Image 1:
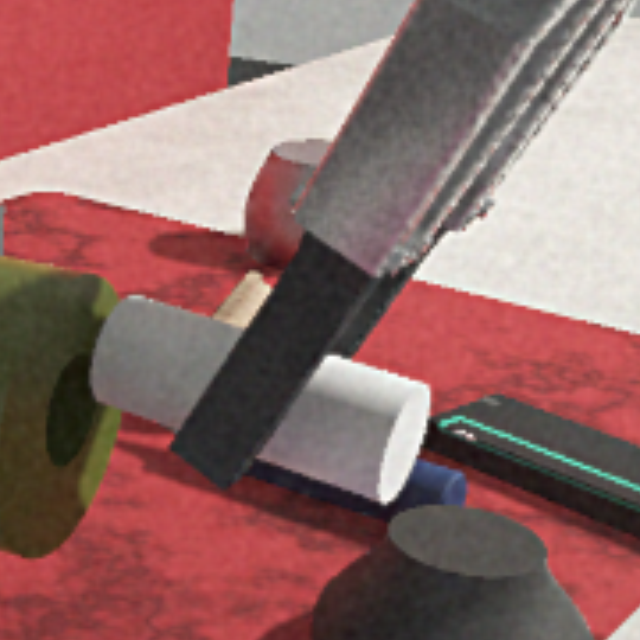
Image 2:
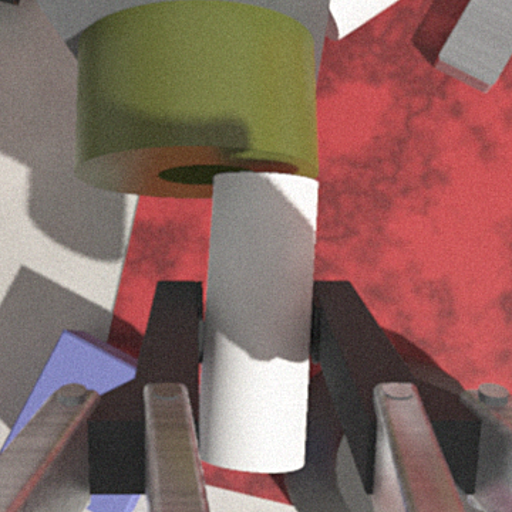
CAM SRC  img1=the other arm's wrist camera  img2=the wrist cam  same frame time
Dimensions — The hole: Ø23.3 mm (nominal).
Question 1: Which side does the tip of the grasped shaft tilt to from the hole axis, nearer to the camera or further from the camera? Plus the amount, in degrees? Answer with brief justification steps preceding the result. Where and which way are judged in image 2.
If it were straight, the grasped shaft would be seen about 78° from end-on
It's seen about 82° from end-on
Its back end leans 82 - 78 = 4° further from the camera, so its tip points nearer to the camera
=> Nearer, 4 degrees
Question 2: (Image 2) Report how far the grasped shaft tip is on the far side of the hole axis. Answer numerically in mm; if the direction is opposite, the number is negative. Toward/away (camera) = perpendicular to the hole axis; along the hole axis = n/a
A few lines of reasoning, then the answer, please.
Image 2: tip at (265, 180), hole at (206, 175)
Image 1: tip at (120, 349), hole at (72, 410)
Let g be the gap along the axis, d the offset away from image 2's camera, and s the offset to the right in image 2
s ≈ 13.5 mm
In image 2 it looks 1.2 mm out along the axis: 0.98 g + 0.21 d - 0.01 s = 1.2
In image 1 it looks -14.3 mm across the axis (down is positive): 0.92 d - 0.39 s = -14.3
Solving: g = 3.5 mm, d = -9.8 mm
=> -9.8
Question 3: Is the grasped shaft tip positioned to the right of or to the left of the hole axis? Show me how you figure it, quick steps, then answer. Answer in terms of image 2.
Tip at (265, 180), hole at (206, 175)
Gap along the axis ≈ 3.5 mm
Pushed straight in, it lands at (265, 165)
Its miss has a component of 58.5 px to the right
Scale that way ≈ 4.35 px/mm
Offset = 58.5 / 4.35 = 13.4 mm
=> Right
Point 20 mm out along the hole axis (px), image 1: (165, 432)
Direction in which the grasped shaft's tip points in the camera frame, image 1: [-0.81, -0.30, 0.50]
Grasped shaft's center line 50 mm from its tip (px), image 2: (251, 410)
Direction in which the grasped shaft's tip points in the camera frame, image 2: [0.07, -0.99, 0.12]
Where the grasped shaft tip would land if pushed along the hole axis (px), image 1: (104, 345)
